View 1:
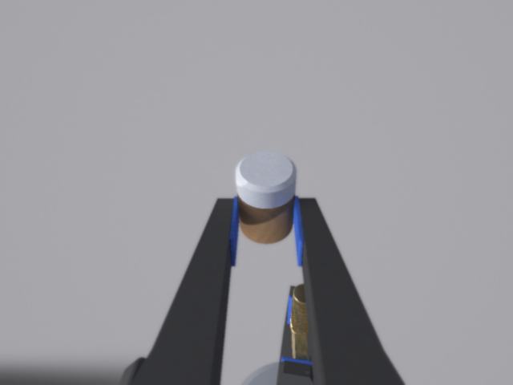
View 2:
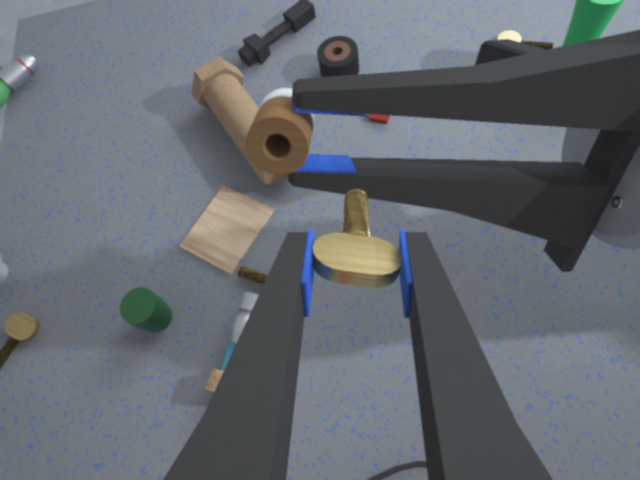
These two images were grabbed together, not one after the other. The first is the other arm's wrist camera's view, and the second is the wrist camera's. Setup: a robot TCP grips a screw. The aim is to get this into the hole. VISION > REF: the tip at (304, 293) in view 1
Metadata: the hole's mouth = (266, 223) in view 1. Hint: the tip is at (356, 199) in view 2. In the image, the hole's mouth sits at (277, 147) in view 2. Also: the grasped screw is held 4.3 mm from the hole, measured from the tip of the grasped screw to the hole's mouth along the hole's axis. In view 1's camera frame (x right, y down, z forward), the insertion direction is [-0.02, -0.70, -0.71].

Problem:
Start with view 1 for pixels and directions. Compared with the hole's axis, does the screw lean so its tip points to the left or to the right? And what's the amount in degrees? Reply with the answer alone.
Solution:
0°
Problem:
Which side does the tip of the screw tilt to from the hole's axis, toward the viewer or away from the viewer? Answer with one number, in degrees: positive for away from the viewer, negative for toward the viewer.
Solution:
0
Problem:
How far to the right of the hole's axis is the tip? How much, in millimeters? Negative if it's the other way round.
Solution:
14.9
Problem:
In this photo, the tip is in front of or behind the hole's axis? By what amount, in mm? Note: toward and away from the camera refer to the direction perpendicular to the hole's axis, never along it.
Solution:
26.4 mm in front
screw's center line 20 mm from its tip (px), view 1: (300, 320)
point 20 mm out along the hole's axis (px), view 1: (266, 254)
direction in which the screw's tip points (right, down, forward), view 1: [-0.02, -0.70, -0.71]
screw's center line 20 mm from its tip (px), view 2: (356, 233)
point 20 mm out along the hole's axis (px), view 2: (268, 176)
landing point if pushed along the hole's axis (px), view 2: (356, 192)
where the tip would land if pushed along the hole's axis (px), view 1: (305, 286)
